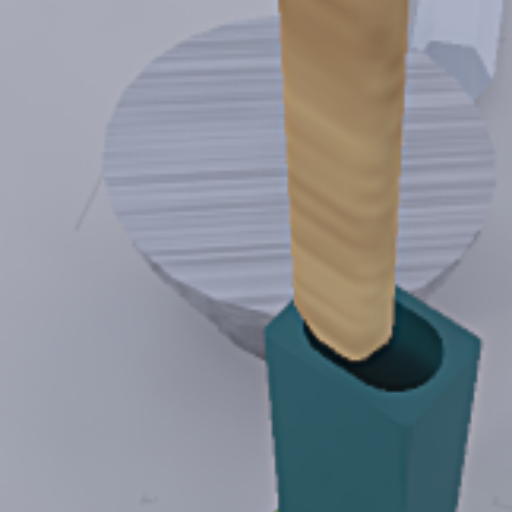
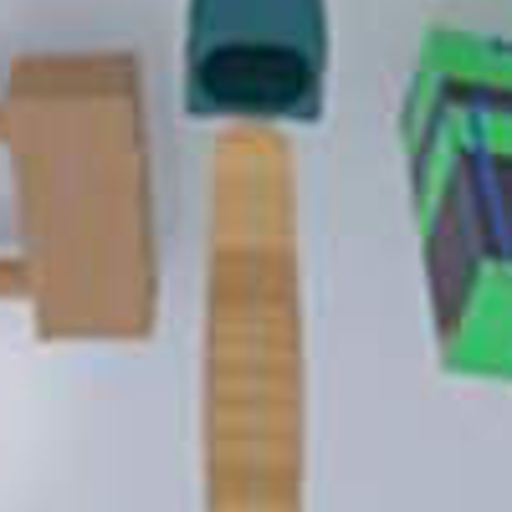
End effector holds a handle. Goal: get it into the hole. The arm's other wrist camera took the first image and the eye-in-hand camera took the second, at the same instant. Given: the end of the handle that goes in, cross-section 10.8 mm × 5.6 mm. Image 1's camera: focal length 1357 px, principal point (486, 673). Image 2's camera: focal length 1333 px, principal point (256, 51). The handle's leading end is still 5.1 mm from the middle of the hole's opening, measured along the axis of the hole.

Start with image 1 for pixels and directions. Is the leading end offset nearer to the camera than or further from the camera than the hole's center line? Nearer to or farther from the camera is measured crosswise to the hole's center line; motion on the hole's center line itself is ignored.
Nearer

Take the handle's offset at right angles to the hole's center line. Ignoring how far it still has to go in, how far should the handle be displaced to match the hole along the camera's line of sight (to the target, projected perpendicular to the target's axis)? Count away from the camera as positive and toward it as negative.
+4.2 mm

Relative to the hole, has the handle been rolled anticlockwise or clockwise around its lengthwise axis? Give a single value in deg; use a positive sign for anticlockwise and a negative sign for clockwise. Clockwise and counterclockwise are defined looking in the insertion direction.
-2
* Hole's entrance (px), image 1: (373, 336)
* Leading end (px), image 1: (343, 338)
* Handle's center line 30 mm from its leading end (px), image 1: (342, 107)
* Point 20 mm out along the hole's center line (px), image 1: (377, 202)
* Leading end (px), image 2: (252, 129)
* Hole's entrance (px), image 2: (255, 76)
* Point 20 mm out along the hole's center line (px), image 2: (255, 161)
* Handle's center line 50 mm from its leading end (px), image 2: (253, 399)
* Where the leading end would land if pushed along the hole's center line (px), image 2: (252, 108)
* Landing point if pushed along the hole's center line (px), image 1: (343, 368)
